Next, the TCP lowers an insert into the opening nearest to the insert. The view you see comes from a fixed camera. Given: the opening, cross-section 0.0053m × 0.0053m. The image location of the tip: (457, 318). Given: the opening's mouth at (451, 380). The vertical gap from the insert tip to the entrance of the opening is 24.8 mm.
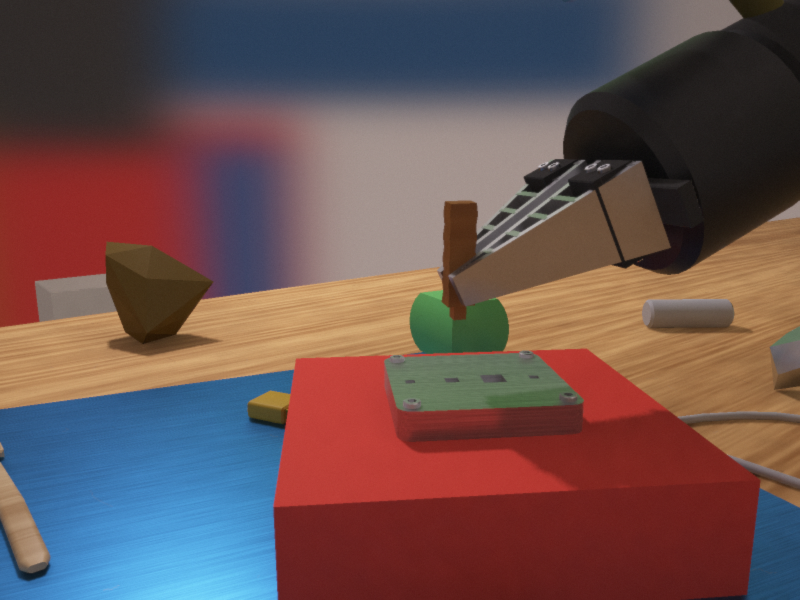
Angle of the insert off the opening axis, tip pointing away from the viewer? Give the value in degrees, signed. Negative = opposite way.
+4

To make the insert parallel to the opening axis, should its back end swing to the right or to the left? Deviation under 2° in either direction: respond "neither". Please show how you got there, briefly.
Tip at (457, 318)
30 mm back along its center line: (459, 240)
If it were straight, that would be at (458, 239)
The difference has a component of 1.0 px to the right
At about 2.71 px/mm, that's 1.0 / 2.71 = 0.4 mm
Its back end leans asin(0.4 / 30) = 1° that way, so its tip points to the left
Final answer: neither
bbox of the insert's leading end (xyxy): [449, 315, 466, 320]
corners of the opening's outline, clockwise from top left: (444, 378), (457, 377), (459, 382), (446, 382)
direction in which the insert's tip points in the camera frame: [0.00, 0.96, 0.28]
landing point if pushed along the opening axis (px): (456, 379)
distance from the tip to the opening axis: 1.9 mm
